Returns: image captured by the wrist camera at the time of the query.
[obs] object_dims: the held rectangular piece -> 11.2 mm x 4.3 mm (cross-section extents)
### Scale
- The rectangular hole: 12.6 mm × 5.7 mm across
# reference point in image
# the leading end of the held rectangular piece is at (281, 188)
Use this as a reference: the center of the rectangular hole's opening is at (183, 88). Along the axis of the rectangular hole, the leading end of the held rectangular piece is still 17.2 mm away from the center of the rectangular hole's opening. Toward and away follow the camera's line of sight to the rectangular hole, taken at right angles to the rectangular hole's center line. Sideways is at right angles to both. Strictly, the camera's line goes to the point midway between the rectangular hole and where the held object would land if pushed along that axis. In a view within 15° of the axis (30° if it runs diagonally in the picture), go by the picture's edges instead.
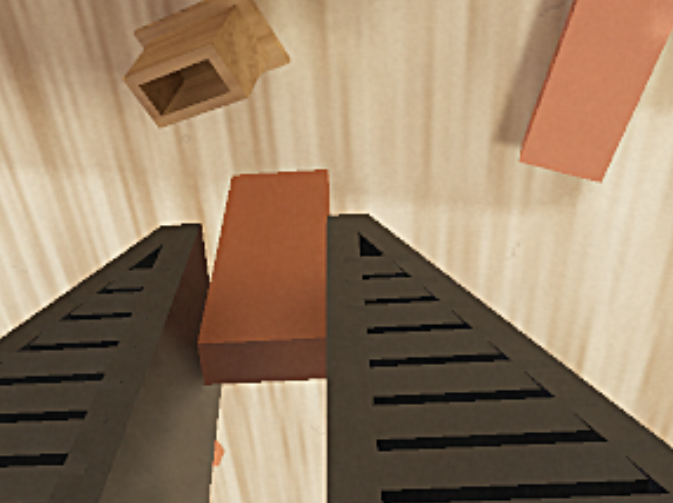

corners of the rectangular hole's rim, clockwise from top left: (138, 85), (208, 58), (231, 91), (161, 116)
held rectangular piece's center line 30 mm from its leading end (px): (268, 345)
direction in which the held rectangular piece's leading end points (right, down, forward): [0.03, -0.43, 0.90]
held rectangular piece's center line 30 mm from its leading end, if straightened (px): (188, 400)
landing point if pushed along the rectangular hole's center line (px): (319, 102)
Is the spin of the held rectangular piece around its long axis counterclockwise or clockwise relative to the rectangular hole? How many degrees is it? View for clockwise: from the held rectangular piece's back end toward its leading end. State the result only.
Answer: clockwise, 24°
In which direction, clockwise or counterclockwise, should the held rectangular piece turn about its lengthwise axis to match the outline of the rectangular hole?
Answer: counterclockwise
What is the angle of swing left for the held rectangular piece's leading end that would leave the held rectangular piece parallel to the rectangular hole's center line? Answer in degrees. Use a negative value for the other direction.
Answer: -6
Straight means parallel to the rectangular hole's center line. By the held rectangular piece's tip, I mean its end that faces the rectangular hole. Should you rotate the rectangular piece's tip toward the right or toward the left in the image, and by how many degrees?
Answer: Toward the right, 6°
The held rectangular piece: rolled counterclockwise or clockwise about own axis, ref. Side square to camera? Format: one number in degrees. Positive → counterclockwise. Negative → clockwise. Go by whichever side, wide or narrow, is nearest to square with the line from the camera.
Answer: 9
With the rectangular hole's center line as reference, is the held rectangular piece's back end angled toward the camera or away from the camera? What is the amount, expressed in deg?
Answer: toward, 21°
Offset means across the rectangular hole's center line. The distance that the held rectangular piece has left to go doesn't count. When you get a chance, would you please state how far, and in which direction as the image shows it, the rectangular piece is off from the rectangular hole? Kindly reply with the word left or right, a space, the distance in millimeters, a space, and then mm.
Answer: right 16.8 mm
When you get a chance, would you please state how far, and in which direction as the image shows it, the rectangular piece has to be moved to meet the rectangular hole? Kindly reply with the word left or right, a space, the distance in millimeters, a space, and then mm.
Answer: left 16.8 mm
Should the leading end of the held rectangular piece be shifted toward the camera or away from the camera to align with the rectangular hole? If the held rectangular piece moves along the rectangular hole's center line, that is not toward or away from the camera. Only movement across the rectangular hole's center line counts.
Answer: away
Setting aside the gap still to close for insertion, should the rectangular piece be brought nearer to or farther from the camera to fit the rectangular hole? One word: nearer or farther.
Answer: farther
